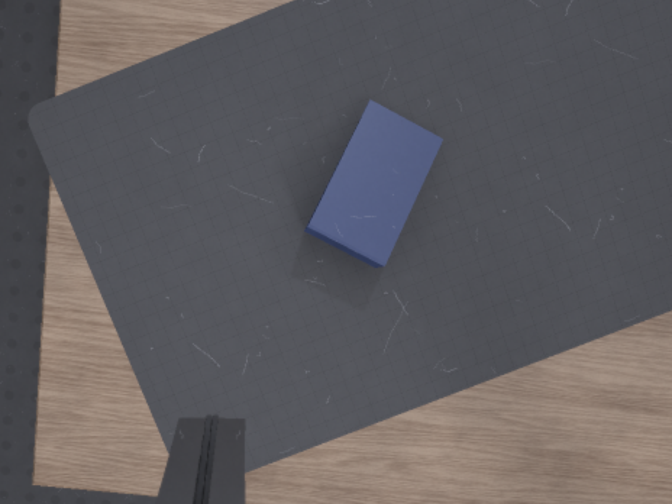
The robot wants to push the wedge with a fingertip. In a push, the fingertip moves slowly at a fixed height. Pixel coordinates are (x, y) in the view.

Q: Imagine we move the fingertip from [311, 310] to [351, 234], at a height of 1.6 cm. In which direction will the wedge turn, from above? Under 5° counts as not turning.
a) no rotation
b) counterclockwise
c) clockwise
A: a
